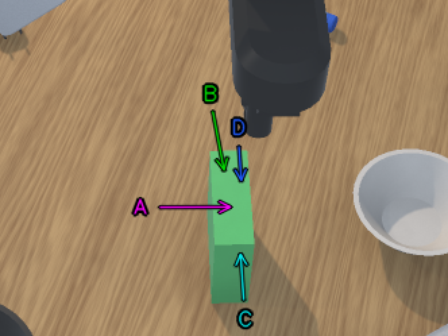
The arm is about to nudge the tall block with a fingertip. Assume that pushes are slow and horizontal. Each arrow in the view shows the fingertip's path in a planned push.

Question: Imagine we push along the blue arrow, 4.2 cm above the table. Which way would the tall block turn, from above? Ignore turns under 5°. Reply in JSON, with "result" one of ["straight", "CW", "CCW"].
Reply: {"result": "straight"}
